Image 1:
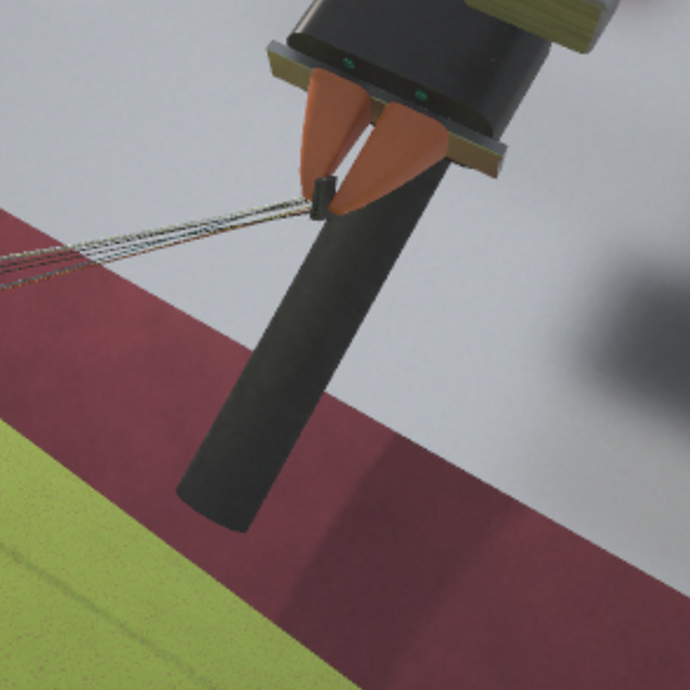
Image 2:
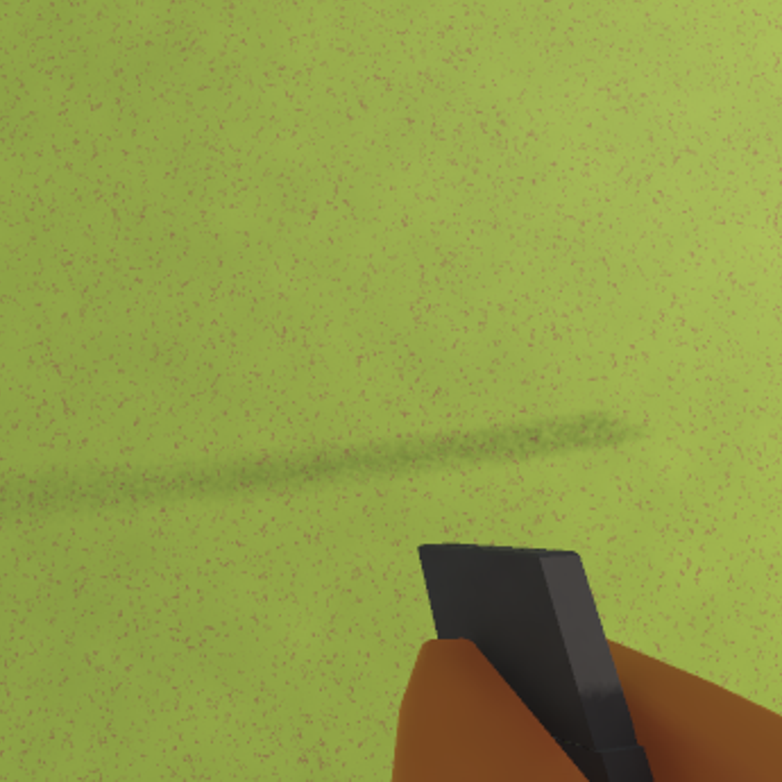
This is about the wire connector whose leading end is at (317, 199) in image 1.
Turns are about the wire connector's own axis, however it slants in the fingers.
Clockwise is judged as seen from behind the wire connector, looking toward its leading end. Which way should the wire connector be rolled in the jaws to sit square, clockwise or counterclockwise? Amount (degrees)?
counterclockwise, 15°
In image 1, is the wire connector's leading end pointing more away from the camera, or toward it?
toward
